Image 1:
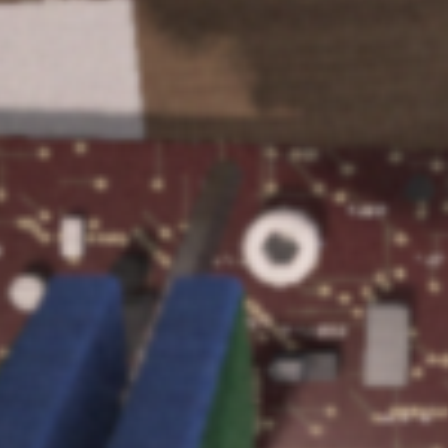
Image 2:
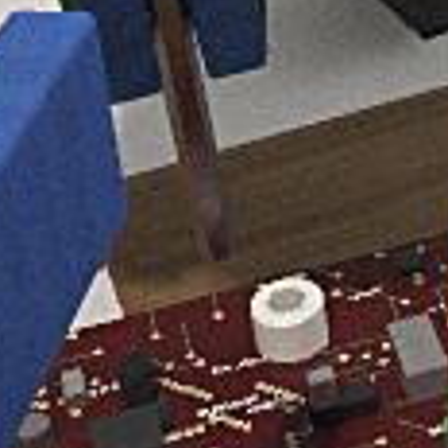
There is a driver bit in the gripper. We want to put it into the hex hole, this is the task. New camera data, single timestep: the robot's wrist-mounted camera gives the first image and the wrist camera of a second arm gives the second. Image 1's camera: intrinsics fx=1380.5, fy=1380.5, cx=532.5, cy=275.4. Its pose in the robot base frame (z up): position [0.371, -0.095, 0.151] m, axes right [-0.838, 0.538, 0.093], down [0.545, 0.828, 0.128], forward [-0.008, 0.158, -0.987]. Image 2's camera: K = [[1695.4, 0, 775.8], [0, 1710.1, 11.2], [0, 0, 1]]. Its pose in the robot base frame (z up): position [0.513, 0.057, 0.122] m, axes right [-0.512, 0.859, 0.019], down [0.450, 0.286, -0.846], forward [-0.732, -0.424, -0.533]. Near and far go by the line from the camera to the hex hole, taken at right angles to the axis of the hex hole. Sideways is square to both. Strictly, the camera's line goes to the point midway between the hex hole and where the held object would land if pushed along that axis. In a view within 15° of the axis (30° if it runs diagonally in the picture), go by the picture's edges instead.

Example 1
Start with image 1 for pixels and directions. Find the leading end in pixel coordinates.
(225, 173)
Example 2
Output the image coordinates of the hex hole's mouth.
(280, 248)
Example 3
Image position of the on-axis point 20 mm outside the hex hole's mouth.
(265, 267)
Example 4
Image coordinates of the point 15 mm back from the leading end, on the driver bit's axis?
(207, 222)
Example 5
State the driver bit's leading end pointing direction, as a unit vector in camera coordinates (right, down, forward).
[-0.05, -0.46, 0.88]
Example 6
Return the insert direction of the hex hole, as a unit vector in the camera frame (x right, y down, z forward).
[-0.09, -0.13, 0.99]
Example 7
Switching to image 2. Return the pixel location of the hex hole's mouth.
(286, 300)
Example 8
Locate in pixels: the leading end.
(218, 248)
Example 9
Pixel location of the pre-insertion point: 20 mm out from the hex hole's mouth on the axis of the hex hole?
(265, 182)
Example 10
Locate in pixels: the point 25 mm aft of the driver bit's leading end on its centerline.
(196, 146)
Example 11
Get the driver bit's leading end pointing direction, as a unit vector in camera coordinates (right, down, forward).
[-0.14, 0.62, 0.77]
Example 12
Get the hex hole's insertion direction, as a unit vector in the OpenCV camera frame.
[-0.02, 0.85, 0.53]
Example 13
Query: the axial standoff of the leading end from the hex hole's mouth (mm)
3.6
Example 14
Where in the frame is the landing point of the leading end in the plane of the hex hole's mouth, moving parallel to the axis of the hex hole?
(222, 267)
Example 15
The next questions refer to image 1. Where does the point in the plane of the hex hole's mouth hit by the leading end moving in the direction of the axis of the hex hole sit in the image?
(228, 171)
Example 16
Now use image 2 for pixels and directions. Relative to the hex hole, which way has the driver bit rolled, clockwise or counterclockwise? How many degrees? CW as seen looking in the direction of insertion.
Hard to tell from this view: somewhere between 6 degrees clockwise and 23 degrees counterclockwise. A closer look or another angle would help.
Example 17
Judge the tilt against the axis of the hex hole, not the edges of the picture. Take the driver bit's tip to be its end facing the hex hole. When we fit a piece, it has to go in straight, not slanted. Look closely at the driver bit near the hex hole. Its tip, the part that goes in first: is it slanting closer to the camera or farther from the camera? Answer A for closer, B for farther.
B
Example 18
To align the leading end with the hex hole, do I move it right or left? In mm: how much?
7.5 mm right
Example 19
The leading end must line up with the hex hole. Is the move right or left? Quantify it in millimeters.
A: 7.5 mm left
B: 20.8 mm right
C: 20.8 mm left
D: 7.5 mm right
D
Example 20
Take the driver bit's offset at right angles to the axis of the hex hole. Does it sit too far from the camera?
Yes.
